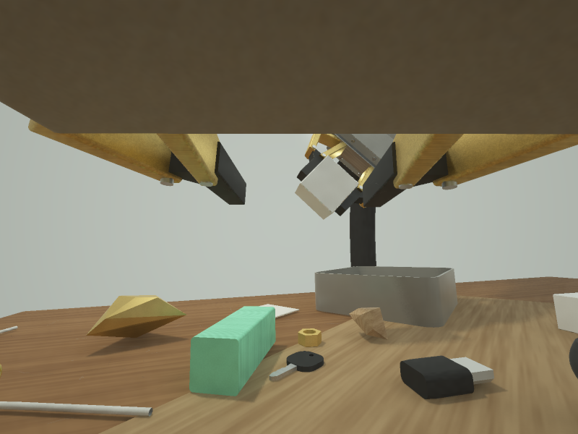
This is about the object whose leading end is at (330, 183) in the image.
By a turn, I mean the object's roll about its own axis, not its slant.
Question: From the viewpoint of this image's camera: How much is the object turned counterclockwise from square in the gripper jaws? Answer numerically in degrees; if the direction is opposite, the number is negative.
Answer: 0

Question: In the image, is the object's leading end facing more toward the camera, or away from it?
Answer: toward

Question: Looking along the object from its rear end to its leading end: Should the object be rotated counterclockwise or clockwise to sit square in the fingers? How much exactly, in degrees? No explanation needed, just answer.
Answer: 0 deg
